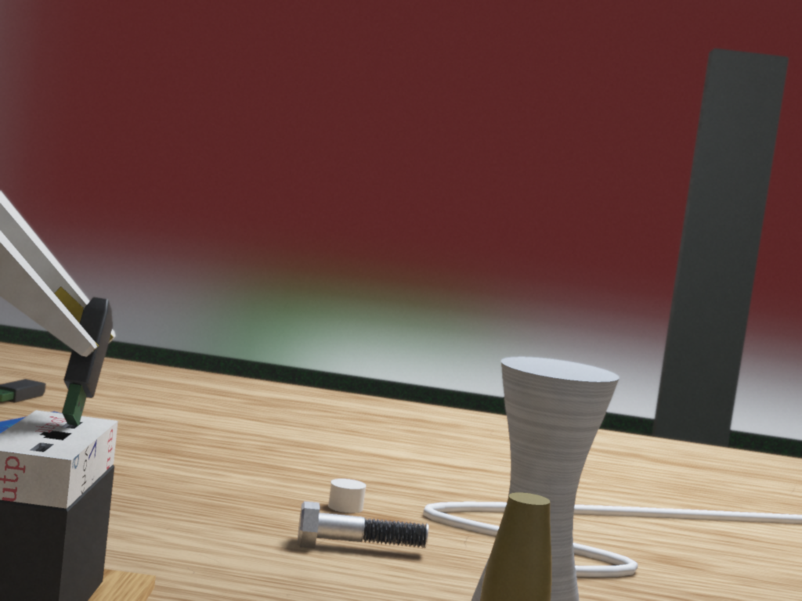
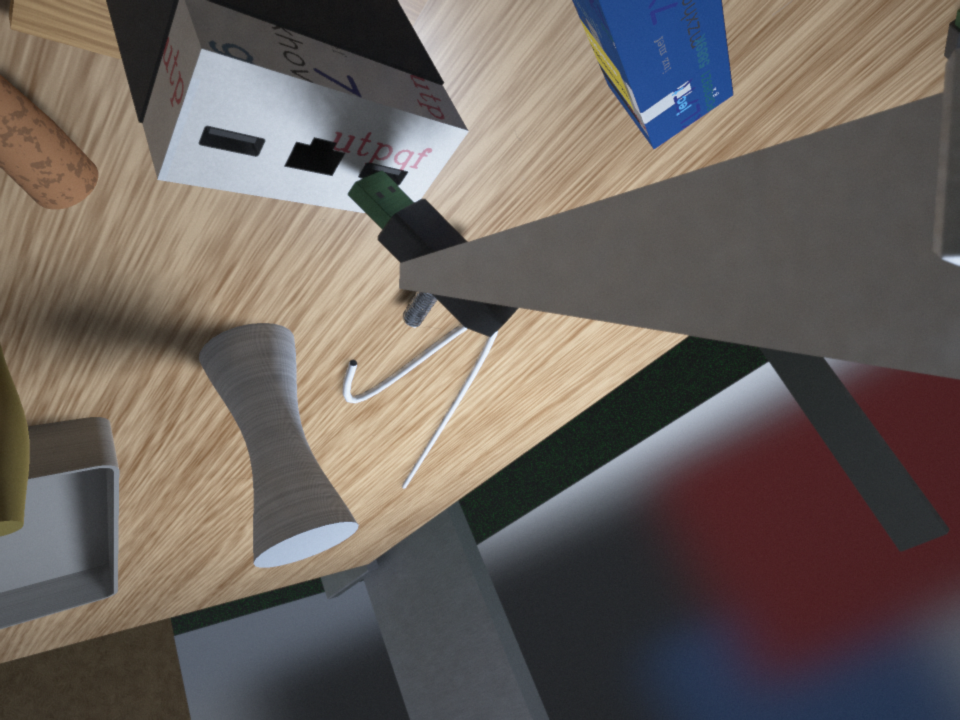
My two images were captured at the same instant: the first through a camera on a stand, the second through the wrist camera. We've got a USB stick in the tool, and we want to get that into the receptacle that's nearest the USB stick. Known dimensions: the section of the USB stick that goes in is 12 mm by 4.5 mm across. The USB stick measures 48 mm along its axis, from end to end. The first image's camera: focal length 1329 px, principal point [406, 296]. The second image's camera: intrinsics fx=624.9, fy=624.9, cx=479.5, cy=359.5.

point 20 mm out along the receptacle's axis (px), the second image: [412, 235]
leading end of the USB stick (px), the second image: [364, 181]
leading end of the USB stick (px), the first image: [70, 419]
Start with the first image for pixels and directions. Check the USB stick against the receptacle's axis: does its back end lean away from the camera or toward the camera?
away
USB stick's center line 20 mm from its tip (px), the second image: [423, 241]
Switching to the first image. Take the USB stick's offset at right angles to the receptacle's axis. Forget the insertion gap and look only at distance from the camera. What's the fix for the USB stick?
Move it away from the camera.
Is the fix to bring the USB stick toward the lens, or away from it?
Away from the lens, 6.4 mm.
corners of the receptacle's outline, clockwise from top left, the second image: [366, 161], [409, 171], [399, 186], [357, 177]
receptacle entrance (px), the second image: [383, 174]
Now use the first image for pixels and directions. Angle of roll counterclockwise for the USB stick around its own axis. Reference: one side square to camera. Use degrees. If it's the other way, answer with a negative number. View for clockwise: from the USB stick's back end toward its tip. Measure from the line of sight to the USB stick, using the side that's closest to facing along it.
-15
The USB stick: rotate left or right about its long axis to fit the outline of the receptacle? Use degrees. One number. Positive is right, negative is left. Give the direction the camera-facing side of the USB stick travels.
0
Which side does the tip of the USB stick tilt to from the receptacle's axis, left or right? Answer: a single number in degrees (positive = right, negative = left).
-9
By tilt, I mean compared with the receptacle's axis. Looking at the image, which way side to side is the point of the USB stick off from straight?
Left
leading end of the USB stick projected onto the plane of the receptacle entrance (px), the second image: [360, 172]
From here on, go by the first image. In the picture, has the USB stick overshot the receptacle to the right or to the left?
It has overshot to the left.
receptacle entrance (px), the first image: [72, 424]
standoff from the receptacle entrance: 3.3 mm
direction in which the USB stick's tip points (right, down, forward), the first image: [-0.15, 0.89, -0.43]
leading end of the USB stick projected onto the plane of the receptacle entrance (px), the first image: [69, 428]
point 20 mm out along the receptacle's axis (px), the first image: [77, 372]
